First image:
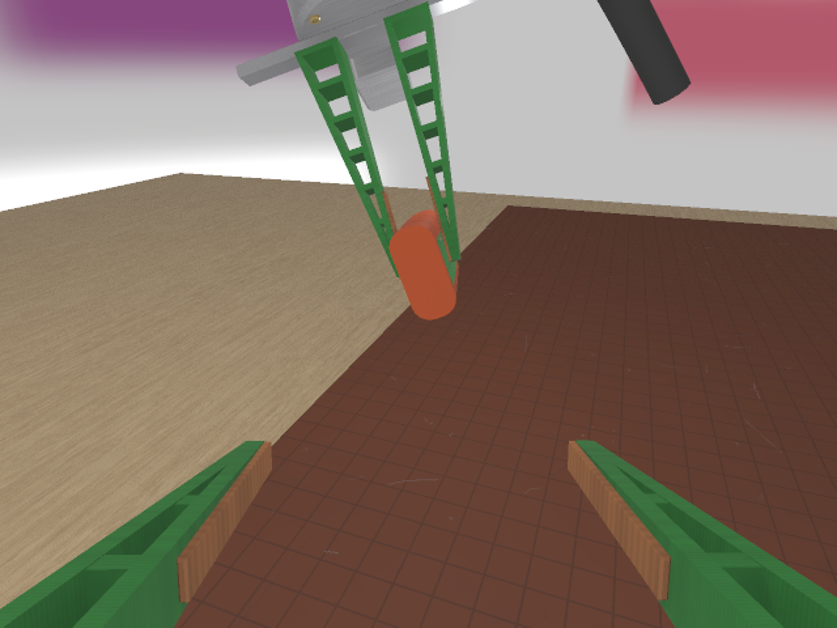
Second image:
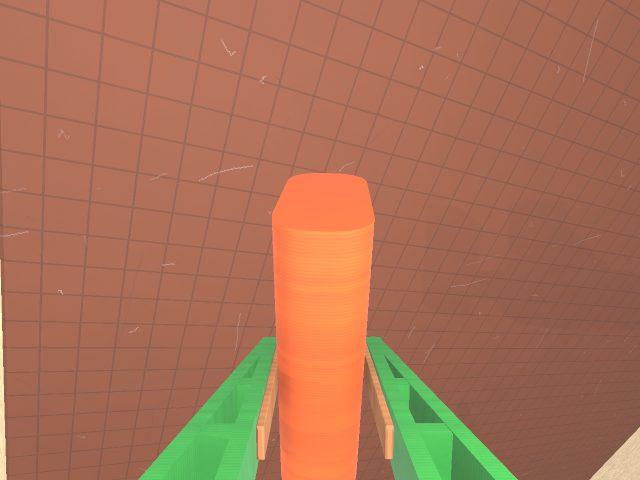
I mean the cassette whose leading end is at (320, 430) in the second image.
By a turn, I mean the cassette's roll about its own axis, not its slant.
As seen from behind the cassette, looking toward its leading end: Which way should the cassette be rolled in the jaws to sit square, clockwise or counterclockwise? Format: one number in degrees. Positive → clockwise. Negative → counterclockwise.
-3

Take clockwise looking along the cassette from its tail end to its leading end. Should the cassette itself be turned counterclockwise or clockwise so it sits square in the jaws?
counterclockwise
